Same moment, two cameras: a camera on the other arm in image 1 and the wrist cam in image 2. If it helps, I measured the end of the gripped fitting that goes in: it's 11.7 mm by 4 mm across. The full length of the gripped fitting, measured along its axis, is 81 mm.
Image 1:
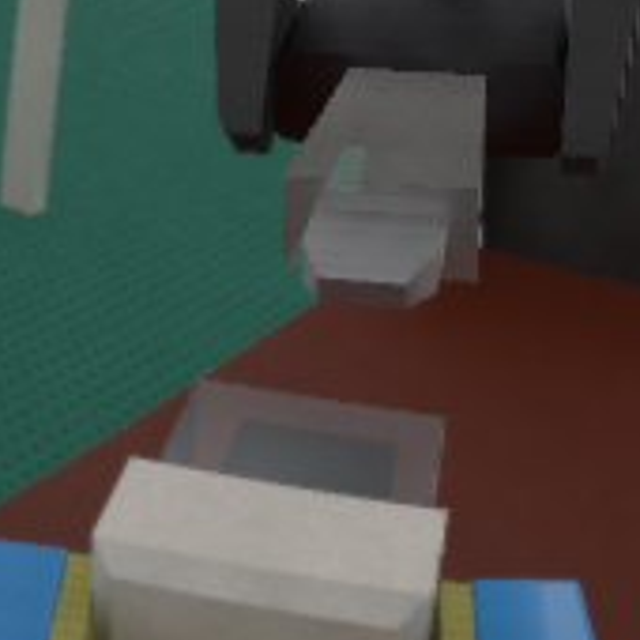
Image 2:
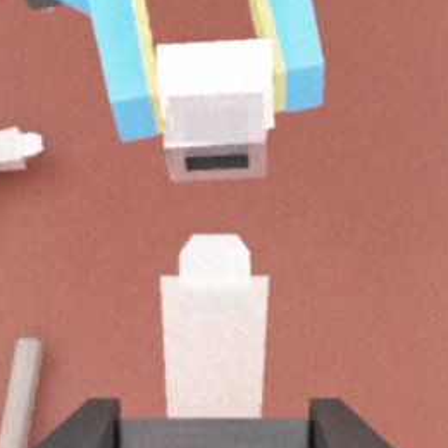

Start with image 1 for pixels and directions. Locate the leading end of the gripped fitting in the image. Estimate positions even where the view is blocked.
(361, 293)
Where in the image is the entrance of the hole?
(317, 452)
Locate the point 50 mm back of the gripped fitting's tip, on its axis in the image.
(433, 50)
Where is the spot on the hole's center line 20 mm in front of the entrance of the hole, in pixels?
(360, 319)
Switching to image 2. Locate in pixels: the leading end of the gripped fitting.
(215, 239)
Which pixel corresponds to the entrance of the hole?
(216, 162)
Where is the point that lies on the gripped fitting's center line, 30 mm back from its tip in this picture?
(214, 395)
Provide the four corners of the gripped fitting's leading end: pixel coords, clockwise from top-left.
(193, 235), (236, 235), (236, 244), (193, 244)
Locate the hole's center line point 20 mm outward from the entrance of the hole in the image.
(216, 254)
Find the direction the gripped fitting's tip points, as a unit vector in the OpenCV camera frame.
[0.00, -0.91, 0.42]
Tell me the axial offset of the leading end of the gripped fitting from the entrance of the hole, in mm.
19.0 mm
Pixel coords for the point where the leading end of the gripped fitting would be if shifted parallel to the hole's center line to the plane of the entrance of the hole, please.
(215, 151)
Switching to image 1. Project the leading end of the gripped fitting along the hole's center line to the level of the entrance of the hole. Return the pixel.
(320, 418)
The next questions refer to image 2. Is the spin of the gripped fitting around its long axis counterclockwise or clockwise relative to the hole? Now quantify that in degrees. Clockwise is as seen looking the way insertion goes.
clockwise, 4°
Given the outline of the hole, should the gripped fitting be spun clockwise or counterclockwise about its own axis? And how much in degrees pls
counterclockwise, 4°
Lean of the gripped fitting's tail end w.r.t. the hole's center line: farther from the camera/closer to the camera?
closer
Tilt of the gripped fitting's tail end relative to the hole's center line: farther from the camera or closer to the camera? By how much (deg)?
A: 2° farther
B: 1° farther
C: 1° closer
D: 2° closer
D
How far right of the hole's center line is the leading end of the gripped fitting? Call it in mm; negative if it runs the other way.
-0.3
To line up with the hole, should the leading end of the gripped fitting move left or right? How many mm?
right, 0.3 mm
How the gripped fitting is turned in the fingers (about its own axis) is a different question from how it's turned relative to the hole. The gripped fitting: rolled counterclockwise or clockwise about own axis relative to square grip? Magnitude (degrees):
0°
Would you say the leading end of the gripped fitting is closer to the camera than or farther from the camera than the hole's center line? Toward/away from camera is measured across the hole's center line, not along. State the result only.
closer
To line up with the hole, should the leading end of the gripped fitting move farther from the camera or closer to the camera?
farther
